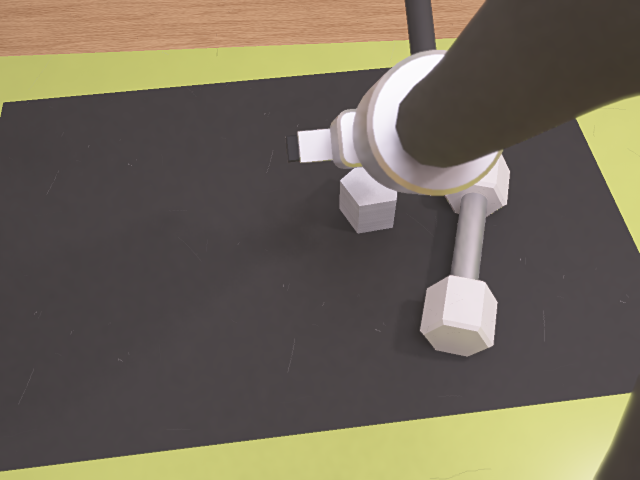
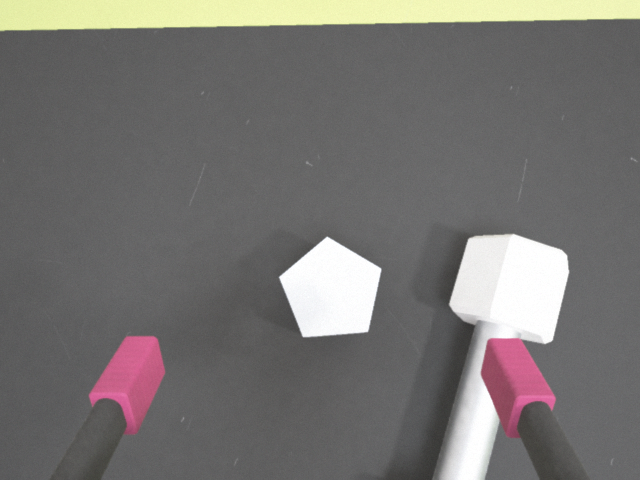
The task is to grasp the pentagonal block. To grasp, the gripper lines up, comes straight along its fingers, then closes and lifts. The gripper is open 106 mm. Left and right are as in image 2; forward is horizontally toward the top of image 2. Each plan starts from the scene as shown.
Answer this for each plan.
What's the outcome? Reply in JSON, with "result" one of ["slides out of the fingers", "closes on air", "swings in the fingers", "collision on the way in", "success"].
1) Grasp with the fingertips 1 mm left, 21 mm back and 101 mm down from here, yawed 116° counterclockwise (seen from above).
{"result": "collision on the way in"}
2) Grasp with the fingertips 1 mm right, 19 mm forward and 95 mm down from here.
{"result": "success"}
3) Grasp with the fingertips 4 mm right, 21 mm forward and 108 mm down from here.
{"result": "success"}
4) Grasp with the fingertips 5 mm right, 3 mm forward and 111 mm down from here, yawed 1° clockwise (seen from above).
{"result": "slides out of the fingers"}
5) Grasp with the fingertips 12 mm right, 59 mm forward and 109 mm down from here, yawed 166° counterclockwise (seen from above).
{"result": "slides out of the fingers"}
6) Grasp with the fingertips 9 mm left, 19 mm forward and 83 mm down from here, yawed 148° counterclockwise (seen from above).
{"result": "slides out of the fingers"}
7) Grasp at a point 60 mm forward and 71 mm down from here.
{"result": "closes on air"}
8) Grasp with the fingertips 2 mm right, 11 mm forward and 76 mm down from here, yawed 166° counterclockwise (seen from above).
{"result": "closes on air"}
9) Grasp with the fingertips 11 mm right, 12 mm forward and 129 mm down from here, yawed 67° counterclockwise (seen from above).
{"result": "collision on the way in"}
